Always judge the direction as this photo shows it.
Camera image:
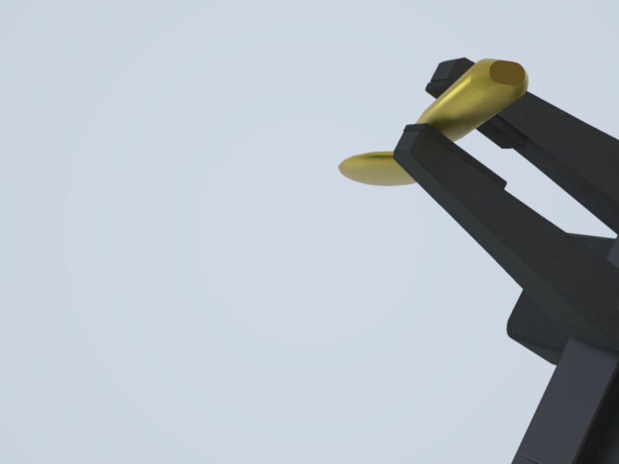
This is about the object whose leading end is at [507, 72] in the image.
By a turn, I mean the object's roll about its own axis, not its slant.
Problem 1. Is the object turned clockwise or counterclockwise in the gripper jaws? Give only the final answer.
counterclockwise
